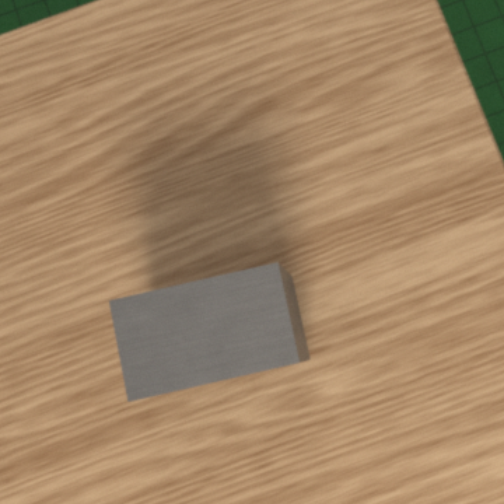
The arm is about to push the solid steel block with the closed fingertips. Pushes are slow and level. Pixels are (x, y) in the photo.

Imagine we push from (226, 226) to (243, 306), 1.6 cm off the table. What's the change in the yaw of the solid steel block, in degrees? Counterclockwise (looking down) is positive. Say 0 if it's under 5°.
-20
